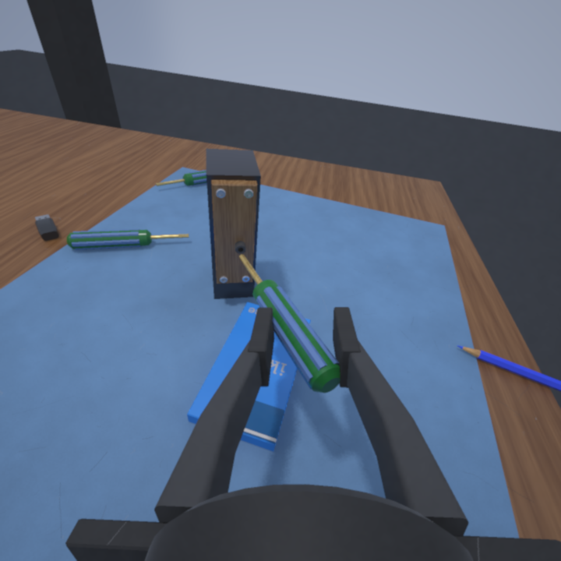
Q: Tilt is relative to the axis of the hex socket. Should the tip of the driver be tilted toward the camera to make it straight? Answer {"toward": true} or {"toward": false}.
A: {"toward": true}
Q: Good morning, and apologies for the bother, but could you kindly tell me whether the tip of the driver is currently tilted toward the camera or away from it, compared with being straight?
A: Away
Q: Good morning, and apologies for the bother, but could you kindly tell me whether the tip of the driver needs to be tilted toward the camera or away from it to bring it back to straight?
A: Toward
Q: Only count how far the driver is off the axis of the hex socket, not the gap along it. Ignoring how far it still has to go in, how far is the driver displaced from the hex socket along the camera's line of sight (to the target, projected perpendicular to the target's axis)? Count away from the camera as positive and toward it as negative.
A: -2.3 mm
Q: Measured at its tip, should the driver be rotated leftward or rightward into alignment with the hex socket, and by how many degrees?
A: Rightward, 16°
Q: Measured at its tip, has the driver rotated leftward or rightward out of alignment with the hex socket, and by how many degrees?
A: Leftward, 16°
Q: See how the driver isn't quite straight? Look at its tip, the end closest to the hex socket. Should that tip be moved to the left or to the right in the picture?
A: Right
